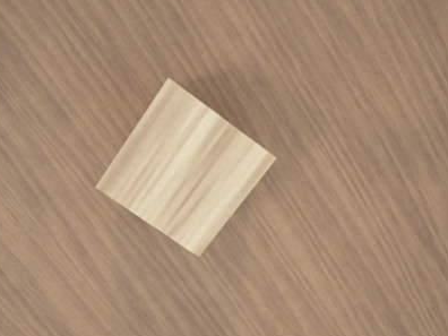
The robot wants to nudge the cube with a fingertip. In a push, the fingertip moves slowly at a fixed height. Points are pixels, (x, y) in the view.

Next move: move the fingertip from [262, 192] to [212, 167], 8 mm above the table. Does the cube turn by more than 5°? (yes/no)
no

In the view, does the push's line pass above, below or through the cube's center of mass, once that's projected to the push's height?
Through it

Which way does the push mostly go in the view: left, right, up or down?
left
